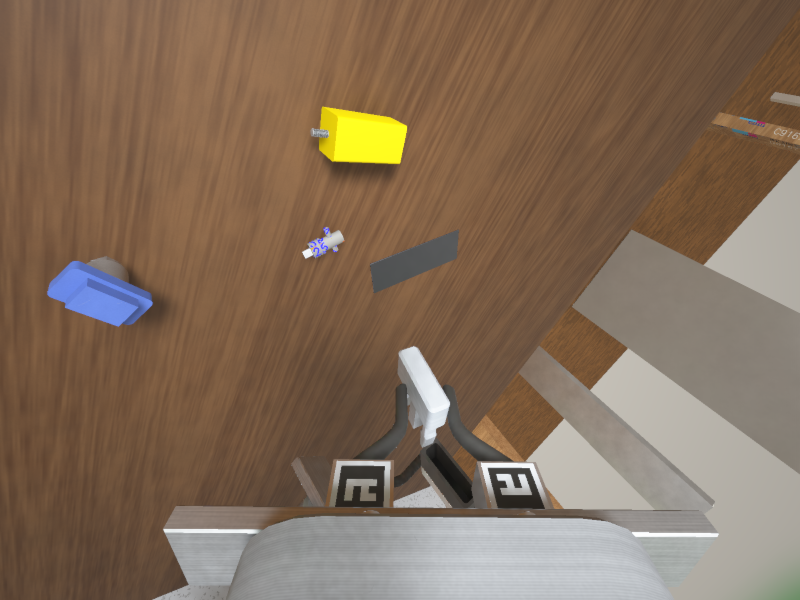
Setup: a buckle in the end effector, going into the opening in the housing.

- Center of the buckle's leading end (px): x=416, y=422
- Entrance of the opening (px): x=449, y=471
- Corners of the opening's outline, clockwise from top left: x=424, y=451, x=436, y=441, x=477, y=493, x=465, y=505
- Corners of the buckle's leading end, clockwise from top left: x=400, y=402, x=411, y=398, x=433, y=442, x=422, y=447
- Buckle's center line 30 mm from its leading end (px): x=421, y=383
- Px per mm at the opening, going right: 2.4
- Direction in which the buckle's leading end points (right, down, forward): [-0.04, 0.72, 0.69]
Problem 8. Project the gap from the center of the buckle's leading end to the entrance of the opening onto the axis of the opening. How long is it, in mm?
Unclear from nearly end-on: about 3 to 20 mm. A side view would settle it.
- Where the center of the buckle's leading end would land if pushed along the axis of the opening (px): x=417, y=431
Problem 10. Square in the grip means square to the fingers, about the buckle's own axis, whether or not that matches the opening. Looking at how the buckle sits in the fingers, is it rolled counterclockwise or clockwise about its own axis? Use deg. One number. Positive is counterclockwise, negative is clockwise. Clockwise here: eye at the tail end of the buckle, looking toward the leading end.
+24
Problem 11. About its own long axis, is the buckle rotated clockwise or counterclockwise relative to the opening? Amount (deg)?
Clockwise, 13°
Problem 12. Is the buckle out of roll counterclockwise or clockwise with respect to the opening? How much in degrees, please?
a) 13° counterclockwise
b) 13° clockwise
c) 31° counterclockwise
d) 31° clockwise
b
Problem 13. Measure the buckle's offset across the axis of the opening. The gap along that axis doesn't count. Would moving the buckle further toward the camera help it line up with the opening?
Yes
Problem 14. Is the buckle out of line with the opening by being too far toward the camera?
No
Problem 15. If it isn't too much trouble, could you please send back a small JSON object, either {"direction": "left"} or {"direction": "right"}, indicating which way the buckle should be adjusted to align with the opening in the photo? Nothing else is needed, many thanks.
{"direction": "right"}
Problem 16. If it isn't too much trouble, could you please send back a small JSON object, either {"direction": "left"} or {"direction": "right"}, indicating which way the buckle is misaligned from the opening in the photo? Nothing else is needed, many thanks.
{"direction": "left"}
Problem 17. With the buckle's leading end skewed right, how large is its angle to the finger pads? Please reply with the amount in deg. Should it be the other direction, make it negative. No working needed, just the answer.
0
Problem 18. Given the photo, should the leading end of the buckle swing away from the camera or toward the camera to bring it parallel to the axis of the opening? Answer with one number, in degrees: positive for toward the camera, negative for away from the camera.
-6
